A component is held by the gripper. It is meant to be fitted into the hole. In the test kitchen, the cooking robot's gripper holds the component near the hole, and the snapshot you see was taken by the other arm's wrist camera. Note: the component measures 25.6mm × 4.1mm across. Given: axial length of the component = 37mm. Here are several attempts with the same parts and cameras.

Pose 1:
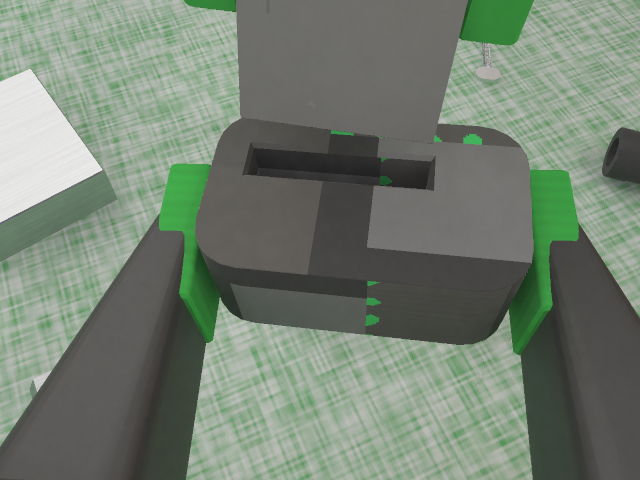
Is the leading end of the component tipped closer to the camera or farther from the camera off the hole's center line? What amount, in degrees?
closer, 12°

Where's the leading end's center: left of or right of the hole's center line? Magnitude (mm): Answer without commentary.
0.0 mm

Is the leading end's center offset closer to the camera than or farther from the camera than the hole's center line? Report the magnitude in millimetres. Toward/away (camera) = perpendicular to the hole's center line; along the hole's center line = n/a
closer, 0.1 mm

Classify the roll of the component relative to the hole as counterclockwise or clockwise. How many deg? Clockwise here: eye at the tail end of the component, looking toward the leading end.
clockwise, 1°
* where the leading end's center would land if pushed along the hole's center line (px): (338, 166)

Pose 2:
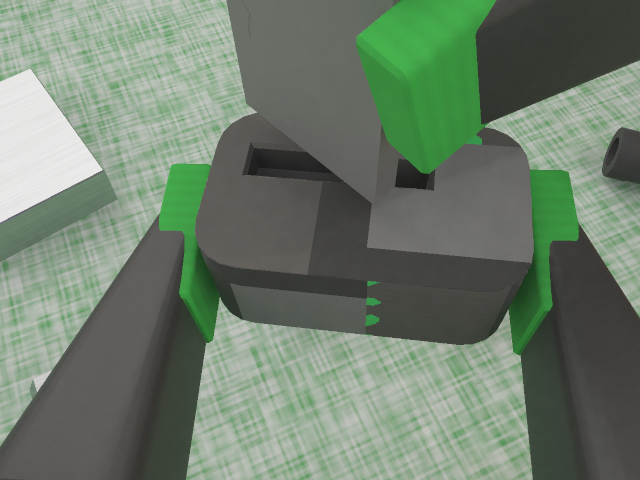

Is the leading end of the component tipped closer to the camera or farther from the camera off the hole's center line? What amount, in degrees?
farther, 2°

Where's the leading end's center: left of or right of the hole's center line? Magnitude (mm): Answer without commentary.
left, 3.0 mm

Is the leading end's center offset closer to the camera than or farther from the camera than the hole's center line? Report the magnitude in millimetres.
farther, 0.5 mm

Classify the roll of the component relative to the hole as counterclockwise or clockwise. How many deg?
clockwise, 37°
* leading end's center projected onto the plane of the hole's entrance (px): (318, 164)

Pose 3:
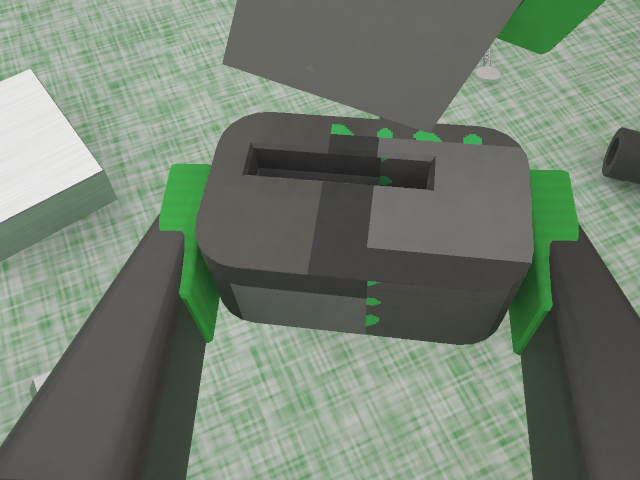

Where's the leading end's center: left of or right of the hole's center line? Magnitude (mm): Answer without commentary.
left, 0.7 mm

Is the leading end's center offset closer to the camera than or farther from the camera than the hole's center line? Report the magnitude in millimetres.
closer, 3.2 mm

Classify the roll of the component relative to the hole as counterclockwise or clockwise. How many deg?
0°
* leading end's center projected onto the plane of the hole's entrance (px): (334, 183)

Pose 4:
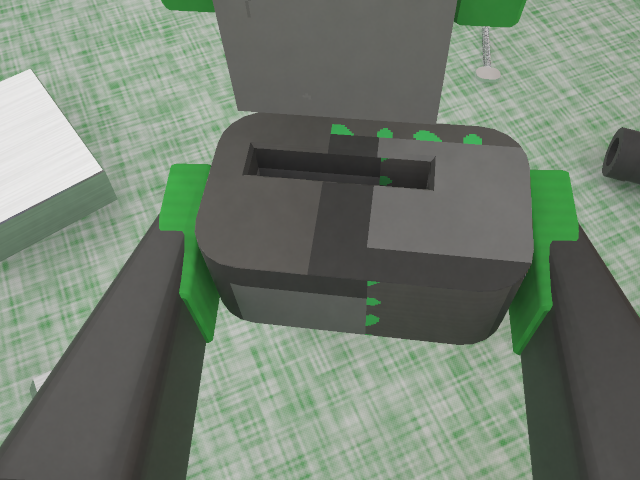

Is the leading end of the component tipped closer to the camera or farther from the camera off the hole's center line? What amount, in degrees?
0°

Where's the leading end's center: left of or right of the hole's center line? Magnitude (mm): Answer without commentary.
0.0 mm

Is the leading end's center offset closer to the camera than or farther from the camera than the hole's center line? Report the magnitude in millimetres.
0.0 mm

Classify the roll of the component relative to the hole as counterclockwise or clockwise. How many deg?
0°
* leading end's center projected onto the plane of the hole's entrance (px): (338, 165)

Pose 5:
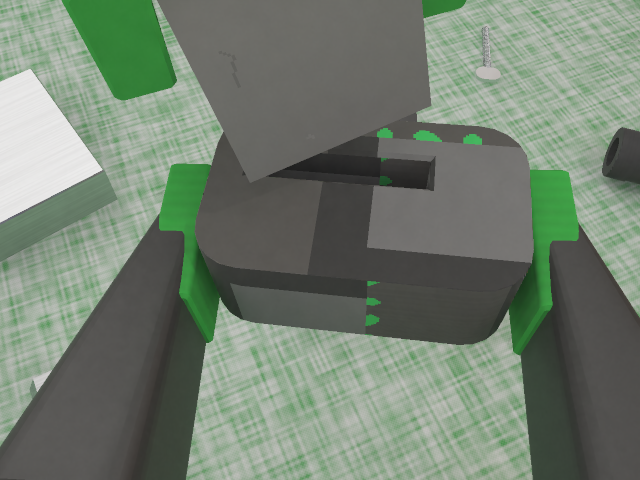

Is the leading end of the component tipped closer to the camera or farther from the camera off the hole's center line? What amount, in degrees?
closer, 1°

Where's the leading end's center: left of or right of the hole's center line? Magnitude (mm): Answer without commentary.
left, 0.3 mm

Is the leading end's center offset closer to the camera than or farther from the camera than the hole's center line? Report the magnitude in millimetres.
closer, 2.4 mm

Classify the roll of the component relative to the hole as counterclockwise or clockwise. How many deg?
counterclockwise, 28°
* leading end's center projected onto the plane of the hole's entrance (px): (337, 178)

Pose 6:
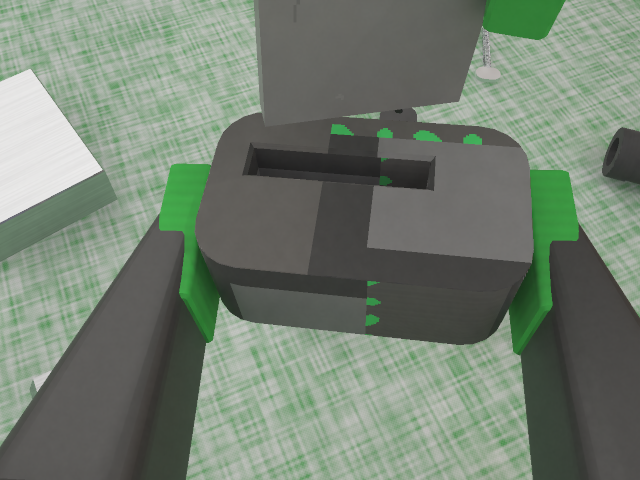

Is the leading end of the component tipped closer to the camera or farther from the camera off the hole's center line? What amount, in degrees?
closer, 2°

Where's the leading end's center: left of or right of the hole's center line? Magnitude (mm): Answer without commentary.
right, 3.0 mm

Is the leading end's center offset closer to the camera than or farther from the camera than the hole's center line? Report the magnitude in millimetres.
farther, 0.2 mm

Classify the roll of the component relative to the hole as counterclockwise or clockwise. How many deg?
counterclockwise, 20°
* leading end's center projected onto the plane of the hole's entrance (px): (359, 164)

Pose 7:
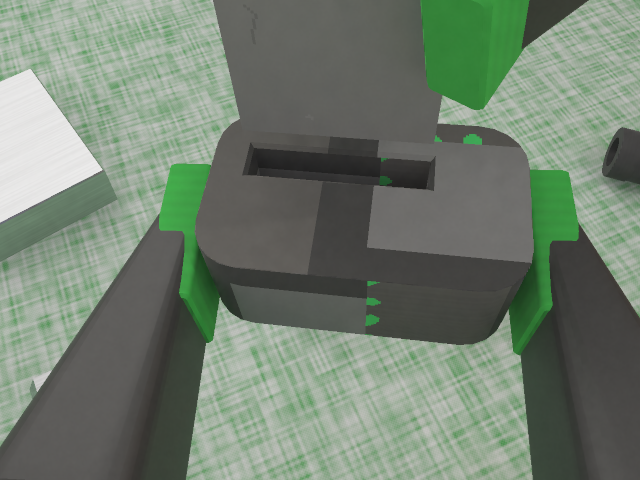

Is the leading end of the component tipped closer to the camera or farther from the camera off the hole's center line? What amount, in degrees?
0°

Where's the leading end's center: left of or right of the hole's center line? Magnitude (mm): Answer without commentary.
right, 0.1 mm

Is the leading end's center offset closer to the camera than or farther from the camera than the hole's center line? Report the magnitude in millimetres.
closer, 0.2 mm

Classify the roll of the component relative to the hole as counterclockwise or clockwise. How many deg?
0°
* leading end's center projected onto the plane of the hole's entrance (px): (339, 166)

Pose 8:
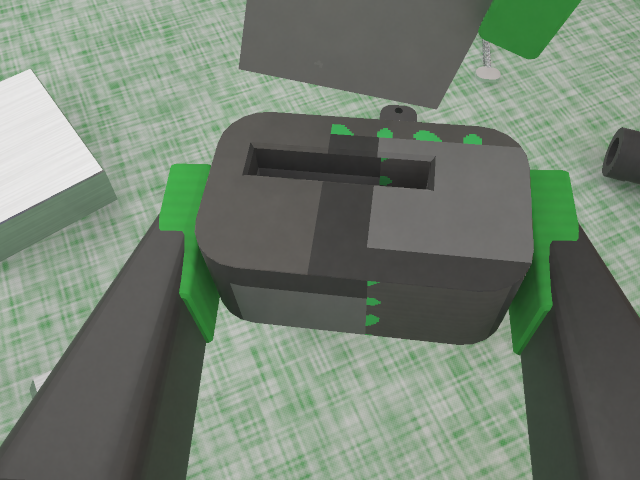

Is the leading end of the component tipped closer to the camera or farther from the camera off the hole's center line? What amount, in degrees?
farther, 1°

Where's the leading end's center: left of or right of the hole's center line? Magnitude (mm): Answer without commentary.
right, 0.5 mm

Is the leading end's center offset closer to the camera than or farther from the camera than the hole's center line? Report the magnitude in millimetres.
farther, 1.9 mm

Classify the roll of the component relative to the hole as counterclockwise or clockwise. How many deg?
counterclockwise, 4°
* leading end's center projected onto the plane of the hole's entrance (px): (342, 155)
